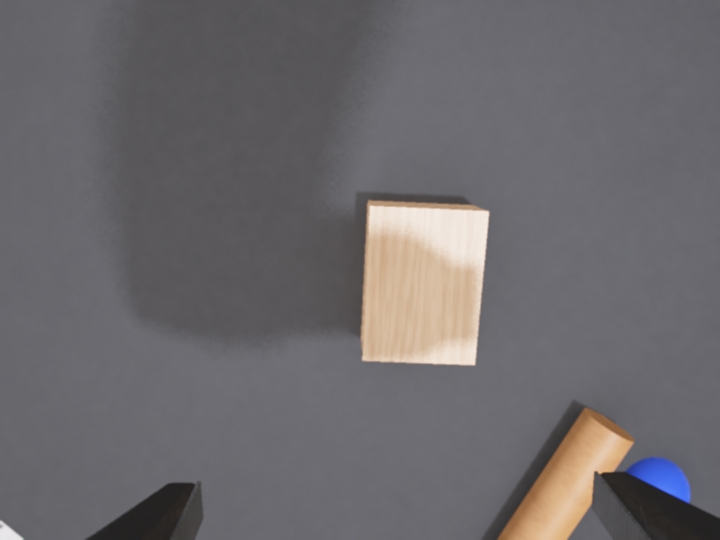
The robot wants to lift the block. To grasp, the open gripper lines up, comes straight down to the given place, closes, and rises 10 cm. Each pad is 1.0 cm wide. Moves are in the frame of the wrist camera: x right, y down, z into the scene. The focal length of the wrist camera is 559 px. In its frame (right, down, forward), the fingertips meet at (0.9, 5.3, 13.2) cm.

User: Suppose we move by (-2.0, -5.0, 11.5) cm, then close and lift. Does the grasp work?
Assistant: No
